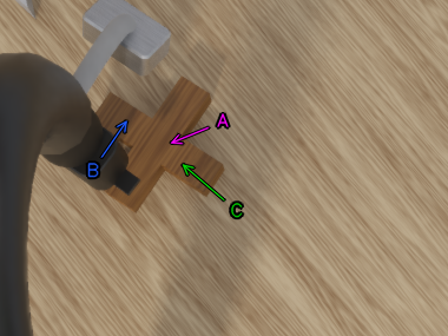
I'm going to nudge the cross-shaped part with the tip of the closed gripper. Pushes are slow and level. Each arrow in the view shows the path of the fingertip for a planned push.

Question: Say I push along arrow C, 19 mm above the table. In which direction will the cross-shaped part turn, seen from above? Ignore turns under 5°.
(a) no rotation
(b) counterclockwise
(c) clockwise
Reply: a
